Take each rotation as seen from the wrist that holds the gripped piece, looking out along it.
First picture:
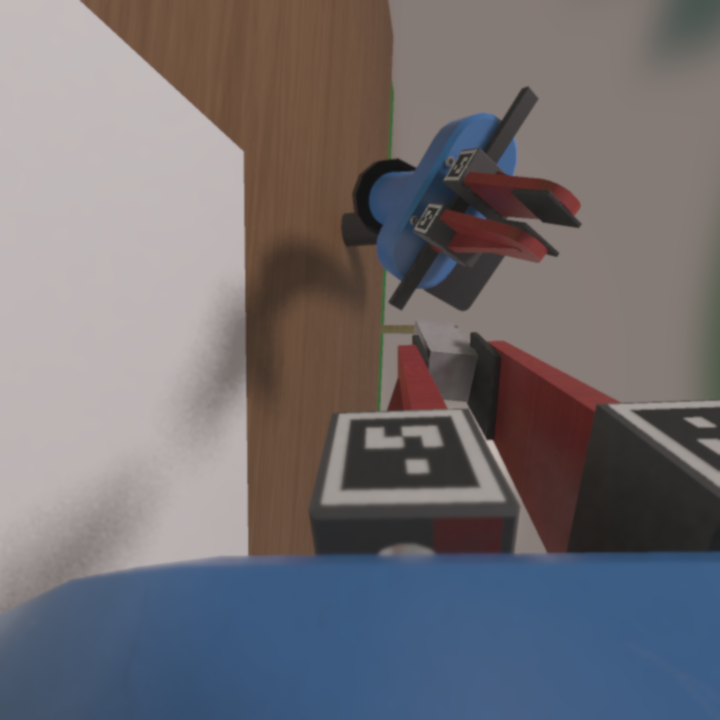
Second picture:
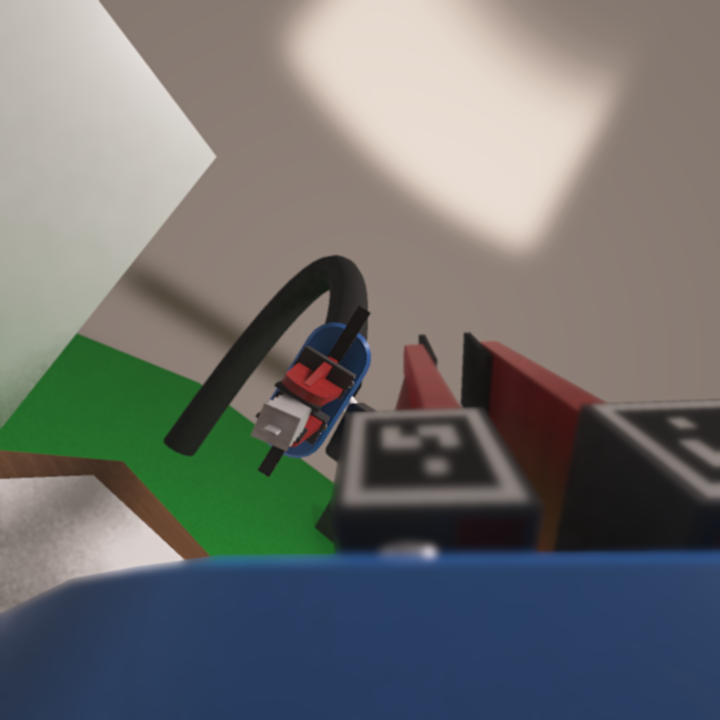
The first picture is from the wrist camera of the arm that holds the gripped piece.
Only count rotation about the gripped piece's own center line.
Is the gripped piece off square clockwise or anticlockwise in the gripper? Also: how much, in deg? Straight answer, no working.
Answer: Clockwise, 8.6°
